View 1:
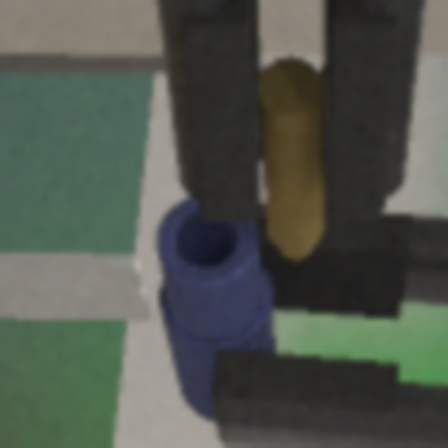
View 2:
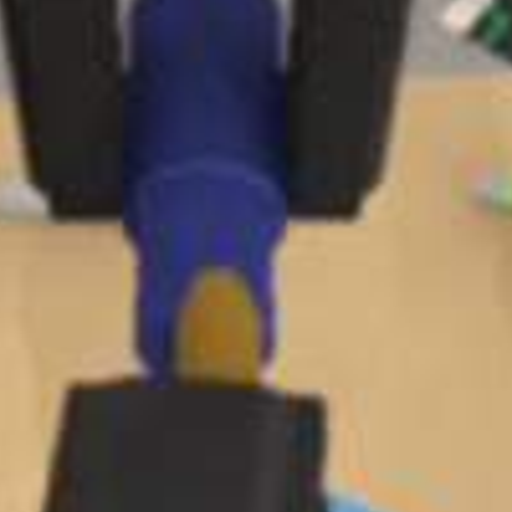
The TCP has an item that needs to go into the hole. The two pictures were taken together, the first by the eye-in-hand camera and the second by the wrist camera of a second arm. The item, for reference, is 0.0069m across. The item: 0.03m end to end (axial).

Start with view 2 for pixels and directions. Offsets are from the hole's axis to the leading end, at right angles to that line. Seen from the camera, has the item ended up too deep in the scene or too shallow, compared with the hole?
Too shallow
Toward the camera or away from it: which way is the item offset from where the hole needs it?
Toward
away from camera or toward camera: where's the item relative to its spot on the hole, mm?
toward camera, 11.9 mm
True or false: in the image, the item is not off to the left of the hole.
True
